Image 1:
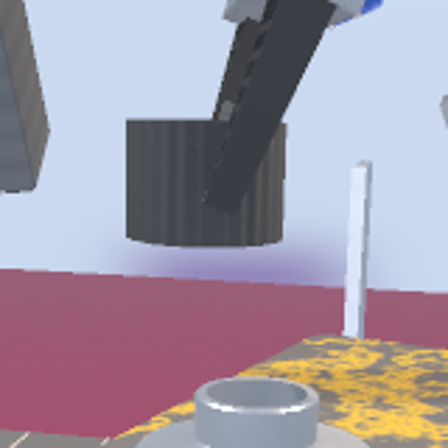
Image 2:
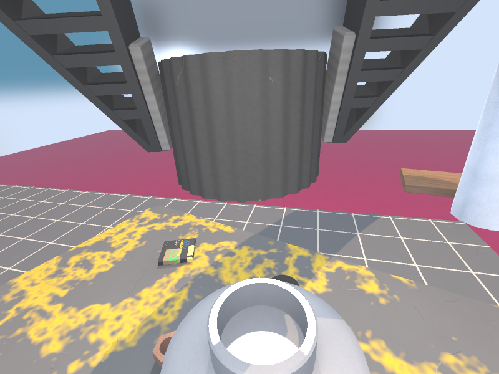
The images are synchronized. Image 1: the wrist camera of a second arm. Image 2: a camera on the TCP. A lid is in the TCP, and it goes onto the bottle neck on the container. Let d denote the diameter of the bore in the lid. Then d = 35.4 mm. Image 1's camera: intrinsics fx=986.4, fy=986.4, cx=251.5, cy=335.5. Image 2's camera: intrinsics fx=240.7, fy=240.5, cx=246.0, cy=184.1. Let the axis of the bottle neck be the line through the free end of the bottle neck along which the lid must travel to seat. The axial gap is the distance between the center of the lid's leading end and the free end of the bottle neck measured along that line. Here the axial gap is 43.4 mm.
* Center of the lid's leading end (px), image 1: (204, 237)
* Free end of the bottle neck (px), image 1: (256, 392)
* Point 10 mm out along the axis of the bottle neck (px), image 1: (257, 357)
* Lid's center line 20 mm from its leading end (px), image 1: (206, 160)
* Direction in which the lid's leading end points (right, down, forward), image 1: [-0.03, 0.97, 0.23]
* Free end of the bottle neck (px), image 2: (261, 316)
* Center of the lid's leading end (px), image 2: (247, 171)
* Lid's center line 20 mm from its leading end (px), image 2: (244, 102)
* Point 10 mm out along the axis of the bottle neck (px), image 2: (260, 293)
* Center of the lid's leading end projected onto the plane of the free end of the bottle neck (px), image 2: (253, 280)
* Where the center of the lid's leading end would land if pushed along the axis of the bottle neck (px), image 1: (202, 394)
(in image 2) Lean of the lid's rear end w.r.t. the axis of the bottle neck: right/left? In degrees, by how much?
0.0°
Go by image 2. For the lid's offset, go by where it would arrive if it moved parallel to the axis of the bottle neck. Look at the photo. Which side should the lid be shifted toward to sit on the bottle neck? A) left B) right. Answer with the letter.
B
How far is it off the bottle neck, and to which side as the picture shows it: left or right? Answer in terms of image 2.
2.4 mm to the left
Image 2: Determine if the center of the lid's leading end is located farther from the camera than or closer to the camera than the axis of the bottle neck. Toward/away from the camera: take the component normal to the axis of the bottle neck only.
Farther
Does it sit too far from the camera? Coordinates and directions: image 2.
Yes.
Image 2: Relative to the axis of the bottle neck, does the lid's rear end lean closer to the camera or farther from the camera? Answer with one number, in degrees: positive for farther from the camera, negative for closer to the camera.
0.0
